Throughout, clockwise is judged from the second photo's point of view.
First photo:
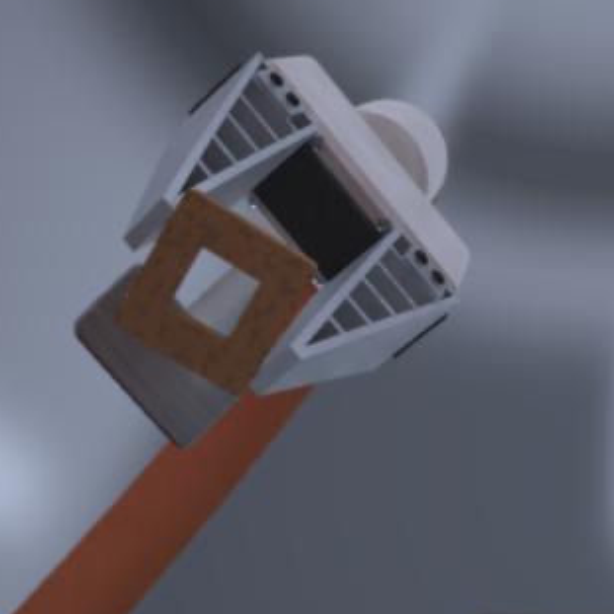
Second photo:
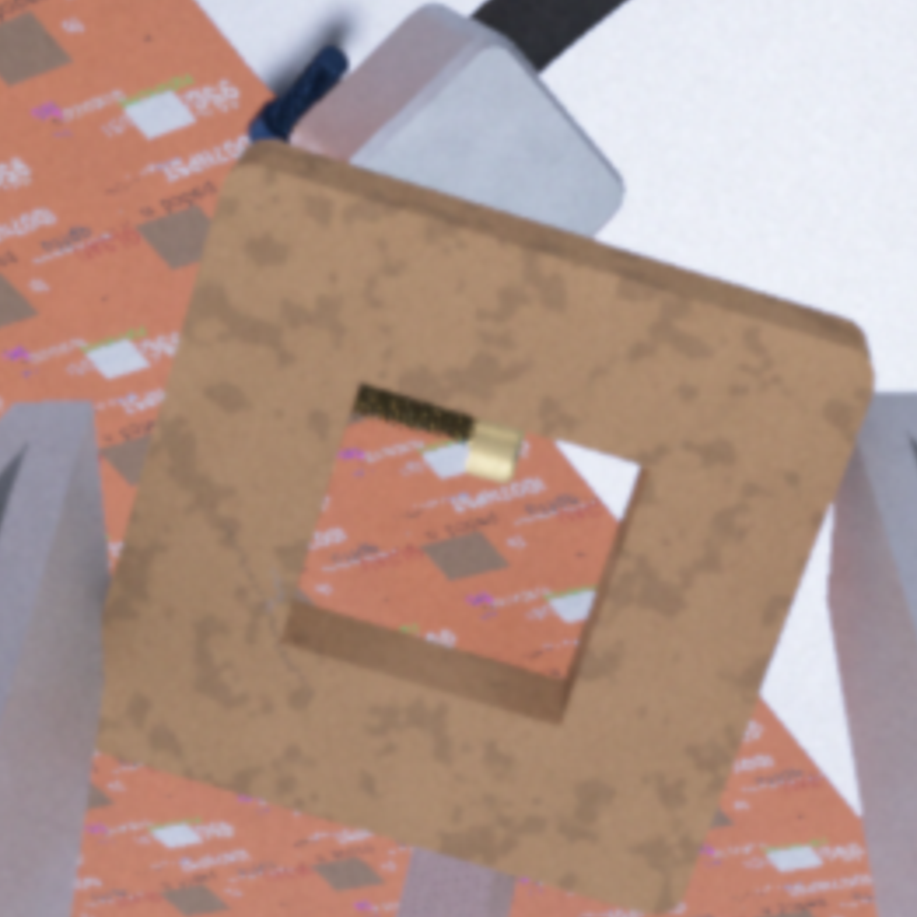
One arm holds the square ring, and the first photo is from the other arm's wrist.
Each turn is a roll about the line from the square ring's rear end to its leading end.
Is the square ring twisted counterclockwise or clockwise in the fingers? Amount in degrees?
clockwise, 17°

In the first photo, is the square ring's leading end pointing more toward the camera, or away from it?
toward
